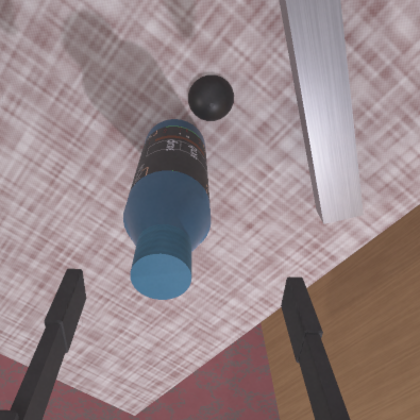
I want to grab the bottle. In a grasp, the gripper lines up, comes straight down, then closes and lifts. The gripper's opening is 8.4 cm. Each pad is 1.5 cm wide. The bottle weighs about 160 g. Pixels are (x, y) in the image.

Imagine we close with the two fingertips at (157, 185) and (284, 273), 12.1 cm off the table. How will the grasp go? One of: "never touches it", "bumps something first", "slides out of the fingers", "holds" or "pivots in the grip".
never touches it
